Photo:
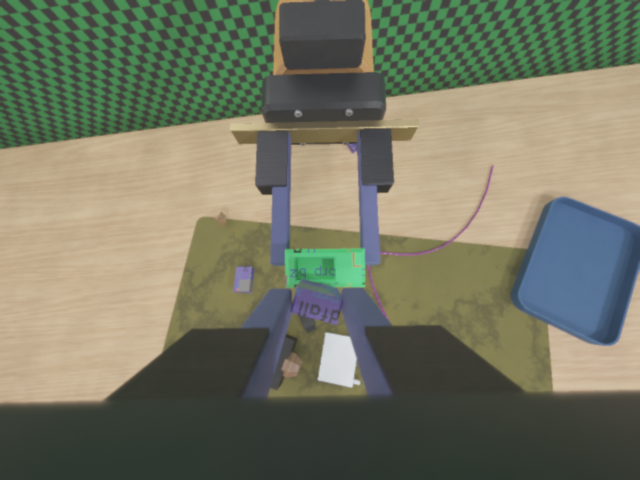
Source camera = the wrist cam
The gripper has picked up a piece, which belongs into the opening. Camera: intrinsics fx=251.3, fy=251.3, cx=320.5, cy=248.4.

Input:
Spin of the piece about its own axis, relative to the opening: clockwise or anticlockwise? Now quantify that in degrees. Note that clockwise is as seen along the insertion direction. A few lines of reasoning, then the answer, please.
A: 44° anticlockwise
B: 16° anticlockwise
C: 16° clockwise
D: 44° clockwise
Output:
Across its tip, its midline runs from (300, 288) to (333, 297)
Matched to the opening, that would run from (299, 293) to (333, 292)
So it's rolled about 16° clockwise
=> C
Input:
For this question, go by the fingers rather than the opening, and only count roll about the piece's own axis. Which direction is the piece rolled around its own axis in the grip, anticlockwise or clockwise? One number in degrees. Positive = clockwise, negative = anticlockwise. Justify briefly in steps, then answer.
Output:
Across its tip, its midline runs from (300, 288) to (333, 297)
Square in the fingers, that would run from (299, 293) to (333, 292)
So it's rolled about 16° clockwise
=> 16
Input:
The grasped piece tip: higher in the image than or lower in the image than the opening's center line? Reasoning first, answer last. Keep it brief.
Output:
Tip at (316, 292), opening at (315, 269)
Gap along the axis ≈ 1.0 mm
Pushed straight in, it lands at (316, 292)
Its miss has a component of 23.3 px toward the bottom of the picture
Scale that way ≈ 1.65 px/mm
Offset = 23.3 / 1.65 = 14.1 mm
=> lower
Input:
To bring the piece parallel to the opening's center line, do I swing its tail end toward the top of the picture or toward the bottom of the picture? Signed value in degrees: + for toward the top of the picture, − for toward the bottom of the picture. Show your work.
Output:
Tip at (316, 292)
30 mm back along its center line: (316, 303)
If it were straight, that would be at (314, 303)
The difference has a component of 0.2 px toward the top of the picture
At about 2.08 px/mm, that's 0.2 / 2.08 = 0.1 mm
Its tail end leans asin(0.1 / 30) = 0° that way
=> 0
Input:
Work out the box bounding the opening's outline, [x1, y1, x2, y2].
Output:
[296, 258, 334, 280]
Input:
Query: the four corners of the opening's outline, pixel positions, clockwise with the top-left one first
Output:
(296, 258), (334, 258), (334, 279), (296, 280)
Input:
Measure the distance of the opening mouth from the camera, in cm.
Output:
15.2 cm
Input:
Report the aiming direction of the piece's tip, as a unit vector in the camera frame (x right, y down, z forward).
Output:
[-0.02, 0.01, 1.00]
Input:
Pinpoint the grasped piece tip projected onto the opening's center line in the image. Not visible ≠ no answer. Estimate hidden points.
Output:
(315, 269)
